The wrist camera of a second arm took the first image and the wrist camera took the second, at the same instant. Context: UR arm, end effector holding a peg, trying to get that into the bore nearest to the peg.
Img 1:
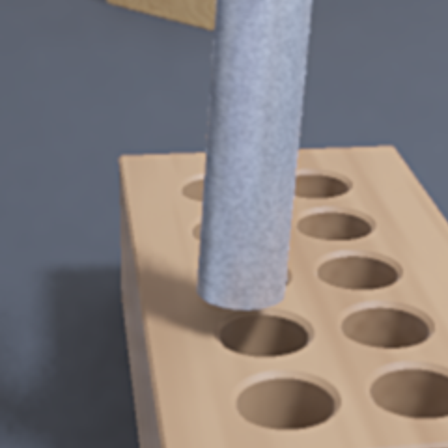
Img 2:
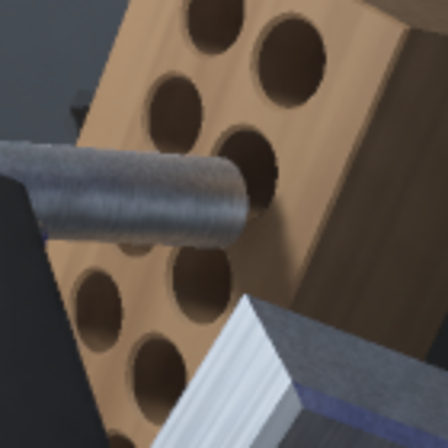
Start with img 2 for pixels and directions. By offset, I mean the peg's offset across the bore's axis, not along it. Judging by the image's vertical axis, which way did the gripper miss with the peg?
Down

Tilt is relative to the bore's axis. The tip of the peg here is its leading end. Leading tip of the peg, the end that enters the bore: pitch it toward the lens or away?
Away

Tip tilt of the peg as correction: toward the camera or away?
As correction, the tip should be tilted 6° away from the camera.

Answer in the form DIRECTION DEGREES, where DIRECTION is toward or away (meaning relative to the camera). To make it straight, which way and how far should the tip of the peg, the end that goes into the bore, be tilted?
away 6

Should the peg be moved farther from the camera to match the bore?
Yes

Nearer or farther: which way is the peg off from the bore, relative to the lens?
Nearer

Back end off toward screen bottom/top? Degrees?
Toward screen bottom, 3°

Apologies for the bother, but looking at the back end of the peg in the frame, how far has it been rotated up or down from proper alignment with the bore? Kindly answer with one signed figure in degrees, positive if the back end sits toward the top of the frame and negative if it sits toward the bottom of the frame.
-3°
